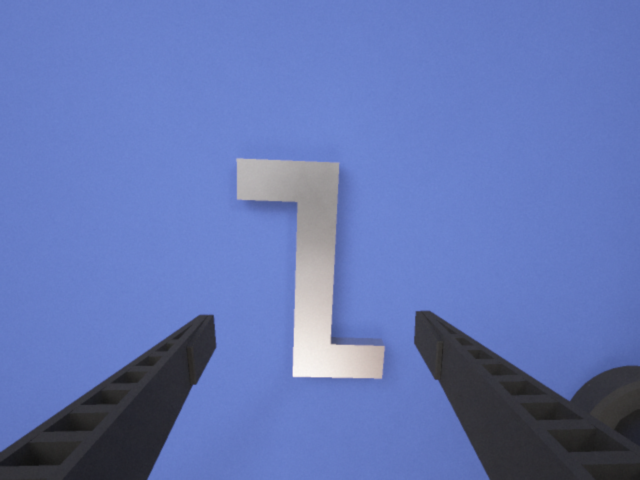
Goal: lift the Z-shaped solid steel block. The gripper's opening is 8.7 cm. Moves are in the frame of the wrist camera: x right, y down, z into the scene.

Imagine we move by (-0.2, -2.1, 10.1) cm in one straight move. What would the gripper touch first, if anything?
The table
